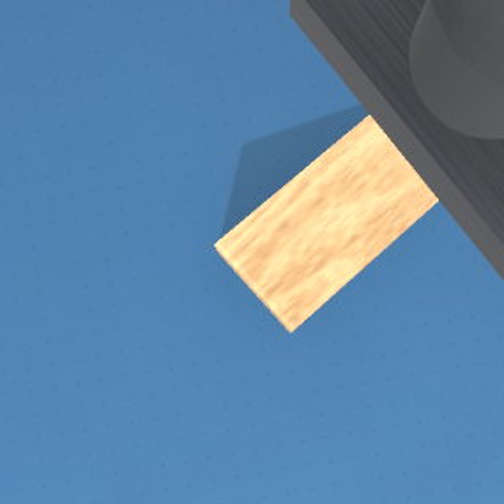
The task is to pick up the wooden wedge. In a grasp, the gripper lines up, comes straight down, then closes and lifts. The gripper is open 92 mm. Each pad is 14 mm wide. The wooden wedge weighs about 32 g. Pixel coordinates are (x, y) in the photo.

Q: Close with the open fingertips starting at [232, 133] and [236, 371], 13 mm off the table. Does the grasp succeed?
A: No
